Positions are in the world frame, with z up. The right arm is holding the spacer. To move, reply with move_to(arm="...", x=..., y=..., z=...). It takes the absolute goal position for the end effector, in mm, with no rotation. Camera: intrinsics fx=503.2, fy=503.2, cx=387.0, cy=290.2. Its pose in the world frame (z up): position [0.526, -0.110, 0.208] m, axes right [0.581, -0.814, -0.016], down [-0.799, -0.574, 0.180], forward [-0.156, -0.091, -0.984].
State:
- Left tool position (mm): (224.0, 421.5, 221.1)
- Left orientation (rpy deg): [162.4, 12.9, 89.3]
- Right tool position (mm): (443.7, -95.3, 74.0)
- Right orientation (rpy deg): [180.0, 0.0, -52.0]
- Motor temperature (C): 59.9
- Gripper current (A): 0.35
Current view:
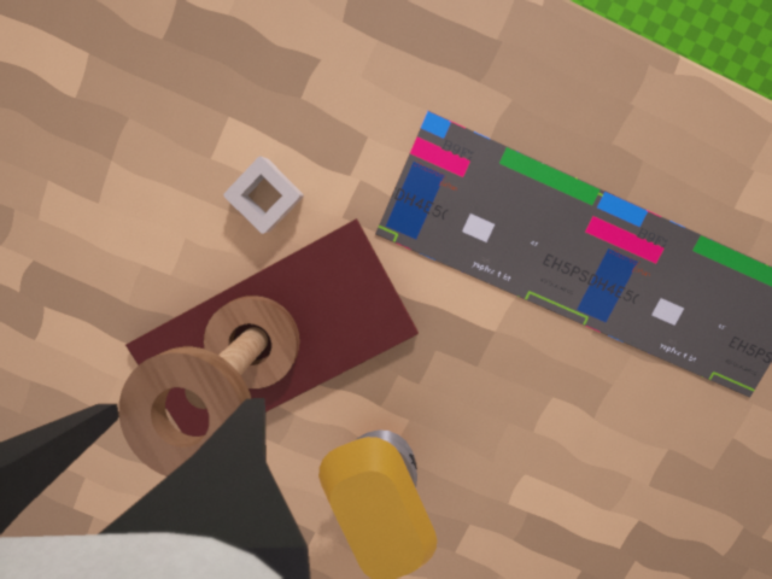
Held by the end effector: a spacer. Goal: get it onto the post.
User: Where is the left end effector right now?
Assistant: (224.0, 421.5, 221.1)

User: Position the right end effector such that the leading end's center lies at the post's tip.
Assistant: move_to(arm="right", x=446.9, y=-94.5, z=69.4)
